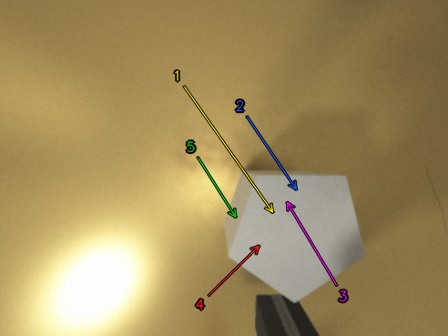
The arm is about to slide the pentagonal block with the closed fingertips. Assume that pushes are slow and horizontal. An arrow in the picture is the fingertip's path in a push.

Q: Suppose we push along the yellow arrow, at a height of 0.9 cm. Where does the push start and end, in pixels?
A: From (184, 86) to (272, 212)

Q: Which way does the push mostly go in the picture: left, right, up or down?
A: down

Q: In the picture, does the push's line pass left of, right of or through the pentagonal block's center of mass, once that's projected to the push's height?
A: Through it

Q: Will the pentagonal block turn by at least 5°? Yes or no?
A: No
